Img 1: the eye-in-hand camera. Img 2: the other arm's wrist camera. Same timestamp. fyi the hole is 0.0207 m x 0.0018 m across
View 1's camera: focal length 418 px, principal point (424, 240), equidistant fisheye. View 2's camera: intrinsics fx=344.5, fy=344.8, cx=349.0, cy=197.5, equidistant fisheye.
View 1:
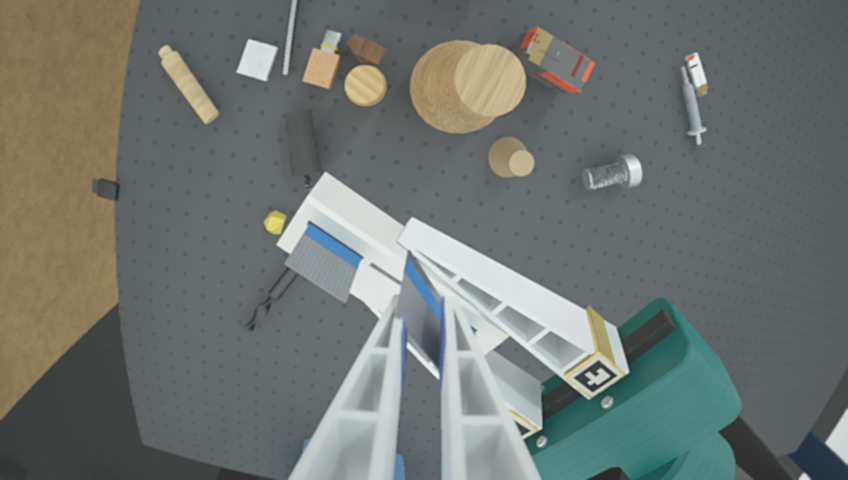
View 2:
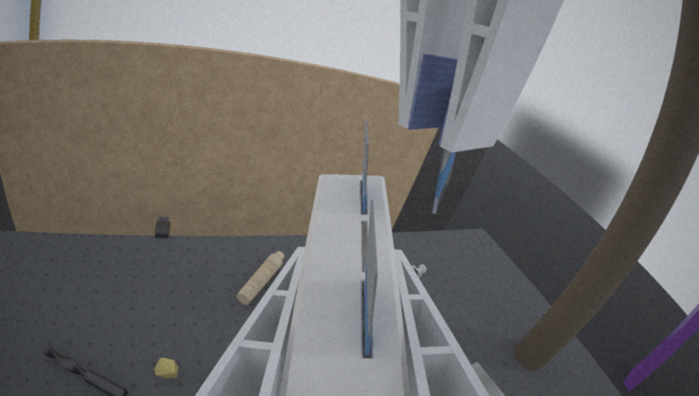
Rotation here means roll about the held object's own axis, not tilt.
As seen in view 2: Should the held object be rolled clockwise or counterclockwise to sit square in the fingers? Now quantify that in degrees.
31° clockwise
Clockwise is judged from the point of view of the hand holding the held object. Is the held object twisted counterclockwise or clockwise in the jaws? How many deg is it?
31° counterclockwise
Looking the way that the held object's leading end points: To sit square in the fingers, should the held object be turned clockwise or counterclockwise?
Clockwise
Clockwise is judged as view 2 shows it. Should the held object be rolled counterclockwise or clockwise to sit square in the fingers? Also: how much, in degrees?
31° clockwise
